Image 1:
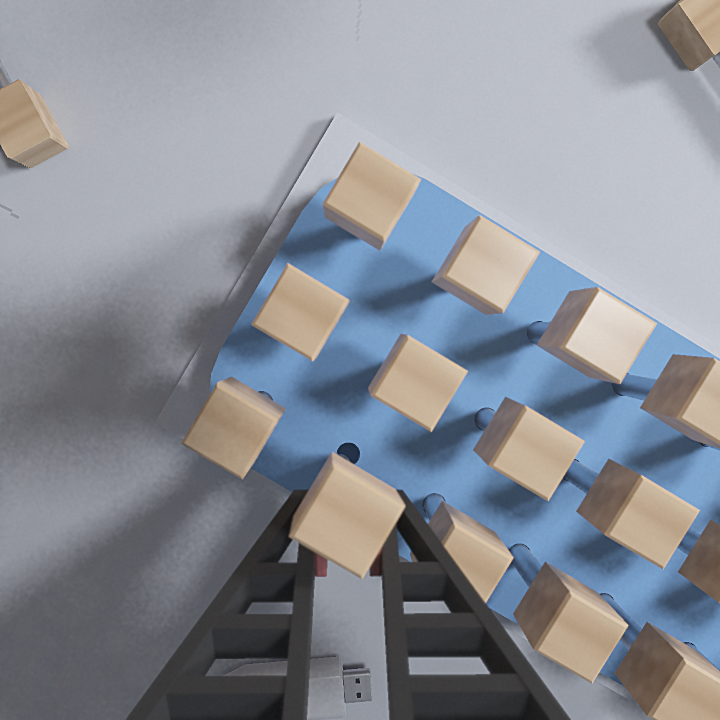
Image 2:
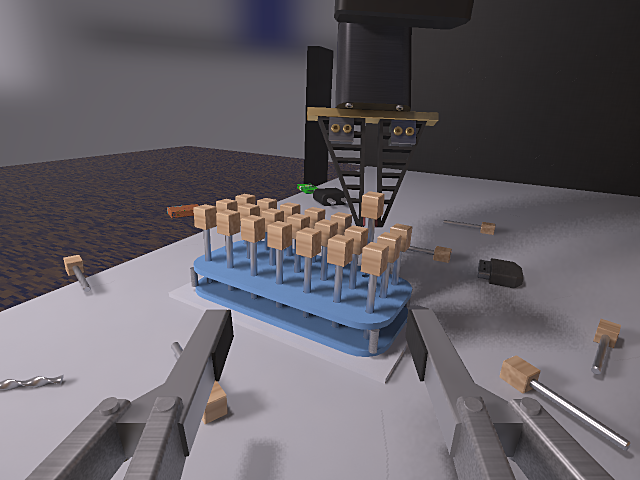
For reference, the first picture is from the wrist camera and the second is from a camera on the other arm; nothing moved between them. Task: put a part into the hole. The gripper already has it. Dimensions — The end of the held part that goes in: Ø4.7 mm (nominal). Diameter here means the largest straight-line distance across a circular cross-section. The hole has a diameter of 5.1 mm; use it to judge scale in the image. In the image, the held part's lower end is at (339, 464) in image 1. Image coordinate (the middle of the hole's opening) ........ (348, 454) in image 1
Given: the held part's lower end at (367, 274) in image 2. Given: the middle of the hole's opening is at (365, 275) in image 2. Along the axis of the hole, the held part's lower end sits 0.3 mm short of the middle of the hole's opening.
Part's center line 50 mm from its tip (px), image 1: (345, 508)
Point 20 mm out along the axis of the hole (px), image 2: (367, 249)
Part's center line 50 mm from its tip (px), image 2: (372, 208)
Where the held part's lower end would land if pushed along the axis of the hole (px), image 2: (367, 274)
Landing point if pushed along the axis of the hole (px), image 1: (339, 464)
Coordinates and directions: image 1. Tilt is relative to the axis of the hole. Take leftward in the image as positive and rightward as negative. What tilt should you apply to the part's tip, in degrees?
-2°
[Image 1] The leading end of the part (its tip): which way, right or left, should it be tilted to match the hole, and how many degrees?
Right, 2°
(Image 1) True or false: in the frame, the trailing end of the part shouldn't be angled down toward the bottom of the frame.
False
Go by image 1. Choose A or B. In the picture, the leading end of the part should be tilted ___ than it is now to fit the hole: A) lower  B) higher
B
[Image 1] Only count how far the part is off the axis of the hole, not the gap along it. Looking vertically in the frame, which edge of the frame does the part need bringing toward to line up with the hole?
The top edge
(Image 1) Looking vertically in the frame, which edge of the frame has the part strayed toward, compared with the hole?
The bottom edge
